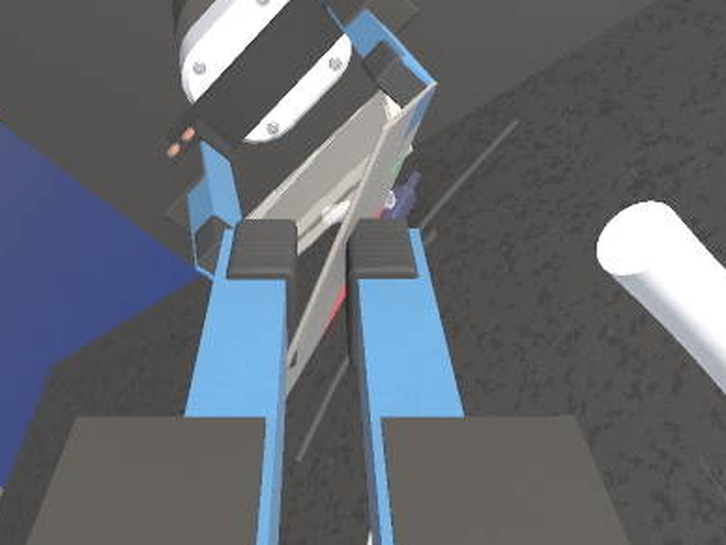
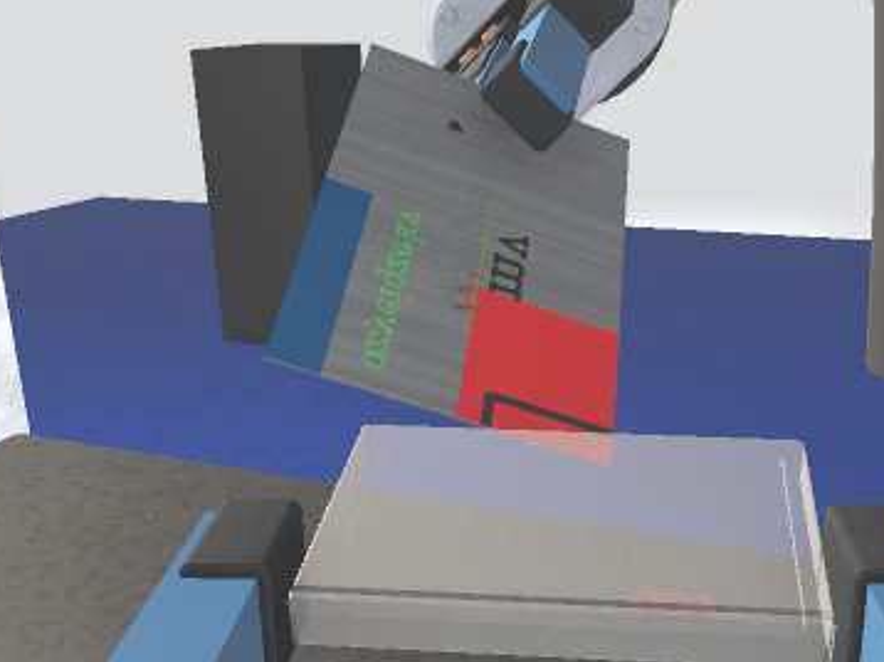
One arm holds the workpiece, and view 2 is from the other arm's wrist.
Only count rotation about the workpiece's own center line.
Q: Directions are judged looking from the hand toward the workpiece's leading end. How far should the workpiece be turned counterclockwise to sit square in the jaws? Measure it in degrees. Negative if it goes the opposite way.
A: 23.0

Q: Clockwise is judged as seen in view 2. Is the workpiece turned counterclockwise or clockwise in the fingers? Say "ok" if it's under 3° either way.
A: Counterclockwise

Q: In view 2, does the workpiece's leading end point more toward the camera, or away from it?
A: Toward

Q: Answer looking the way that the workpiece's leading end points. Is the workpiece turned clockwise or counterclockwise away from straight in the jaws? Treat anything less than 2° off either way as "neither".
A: Clockwise

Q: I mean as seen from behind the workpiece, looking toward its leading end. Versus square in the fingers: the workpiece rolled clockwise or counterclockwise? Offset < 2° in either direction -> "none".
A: Clockwise
